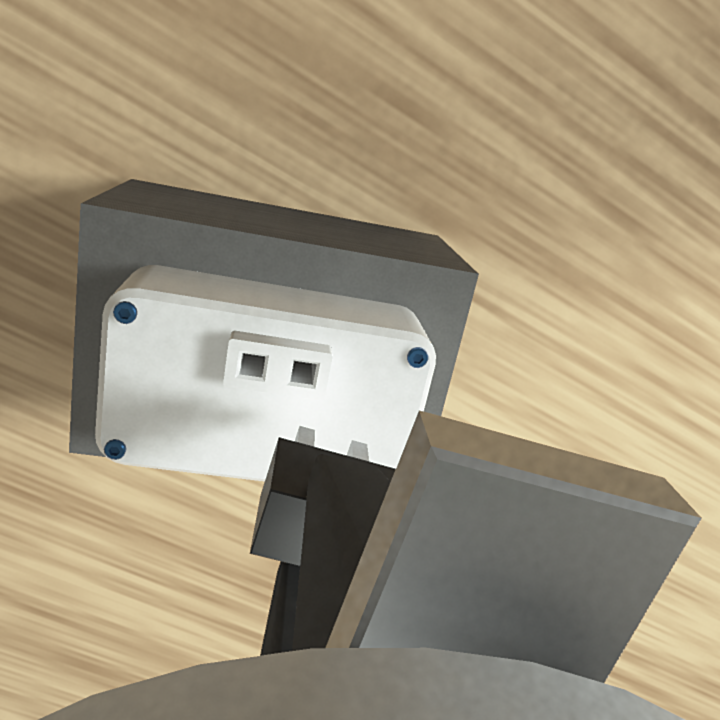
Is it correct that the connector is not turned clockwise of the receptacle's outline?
No

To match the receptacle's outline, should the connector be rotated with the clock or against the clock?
against

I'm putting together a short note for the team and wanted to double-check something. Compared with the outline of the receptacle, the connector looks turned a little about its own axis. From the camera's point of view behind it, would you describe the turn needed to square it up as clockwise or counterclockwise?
Counterclockwise

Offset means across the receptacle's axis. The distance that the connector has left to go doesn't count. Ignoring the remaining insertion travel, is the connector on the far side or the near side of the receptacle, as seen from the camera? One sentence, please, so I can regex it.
It is on the far side.

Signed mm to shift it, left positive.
12 mm
